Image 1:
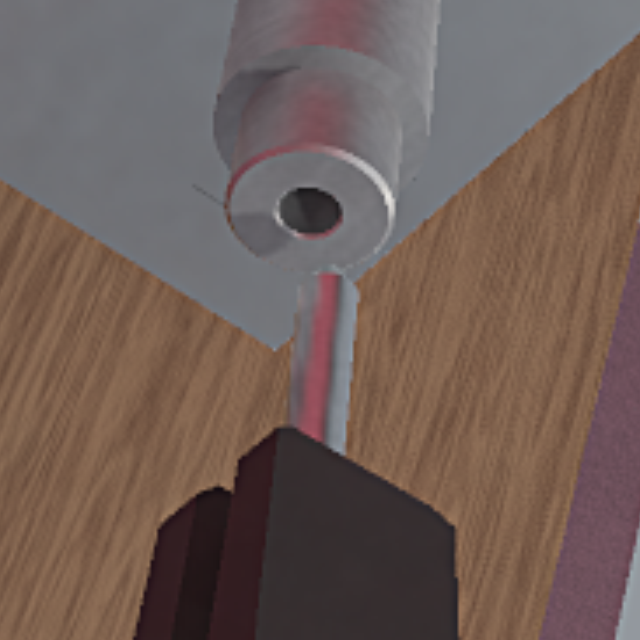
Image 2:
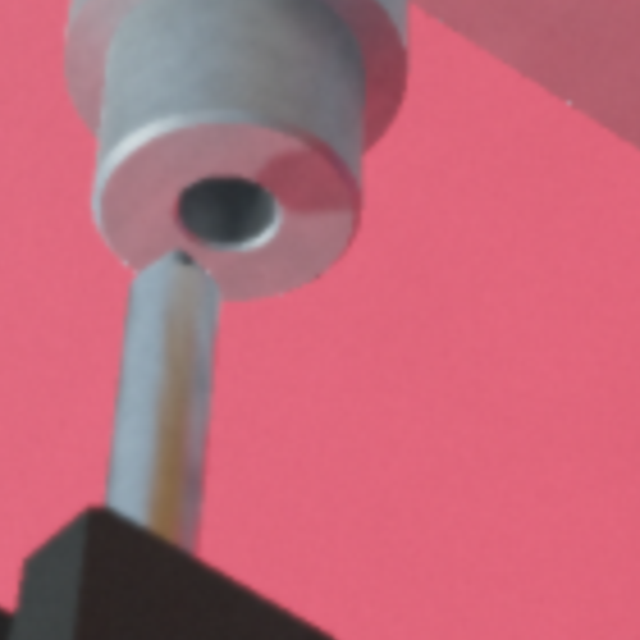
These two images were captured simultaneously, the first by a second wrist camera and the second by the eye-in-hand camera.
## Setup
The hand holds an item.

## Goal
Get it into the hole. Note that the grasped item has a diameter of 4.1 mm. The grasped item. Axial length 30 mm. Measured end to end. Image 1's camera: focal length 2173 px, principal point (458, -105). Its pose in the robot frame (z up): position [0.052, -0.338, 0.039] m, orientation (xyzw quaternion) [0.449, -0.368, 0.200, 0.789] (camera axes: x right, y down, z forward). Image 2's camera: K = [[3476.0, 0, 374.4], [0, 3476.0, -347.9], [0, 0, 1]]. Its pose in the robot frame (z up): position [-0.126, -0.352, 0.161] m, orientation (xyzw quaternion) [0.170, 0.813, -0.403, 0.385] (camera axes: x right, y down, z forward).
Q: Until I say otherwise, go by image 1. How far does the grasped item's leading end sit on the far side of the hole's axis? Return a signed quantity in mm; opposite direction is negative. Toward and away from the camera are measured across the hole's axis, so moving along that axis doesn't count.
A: +1.2
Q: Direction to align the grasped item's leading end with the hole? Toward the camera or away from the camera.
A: Toward
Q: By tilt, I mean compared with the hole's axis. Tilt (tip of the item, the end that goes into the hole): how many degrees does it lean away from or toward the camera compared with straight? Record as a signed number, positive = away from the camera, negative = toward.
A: -1.9°
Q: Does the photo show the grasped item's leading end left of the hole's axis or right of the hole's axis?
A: Right
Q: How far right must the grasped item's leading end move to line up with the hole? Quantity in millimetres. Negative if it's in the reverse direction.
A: -2.1
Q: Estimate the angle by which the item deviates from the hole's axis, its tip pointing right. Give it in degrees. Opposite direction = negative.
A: -1.0
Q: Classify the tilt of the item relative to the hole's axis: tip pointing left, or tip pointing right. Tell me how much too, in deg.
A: Left, 1.0 degrees
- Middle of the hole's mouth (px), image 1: (309, 213)
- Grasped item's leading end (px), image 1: (331, 268)
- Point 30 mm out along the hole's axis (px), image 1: (260, 547)
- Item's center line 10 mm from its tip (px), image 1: (320, 376)
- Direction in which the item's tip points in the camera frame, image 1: [0.02, -0.57, 0.82]
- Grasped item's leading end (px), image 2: (178, 256)
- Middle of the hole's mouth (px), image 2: (226, 213)
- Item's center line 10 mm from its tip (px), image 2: (161, 429)
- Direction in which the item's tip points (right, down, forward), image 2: [0.02, -0.57, 0.82]
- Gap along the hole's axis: 4.0 mm
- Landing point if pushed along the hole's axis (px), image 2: (183, 189)
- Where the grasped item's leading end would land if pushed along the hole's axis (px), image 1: (336, 230)
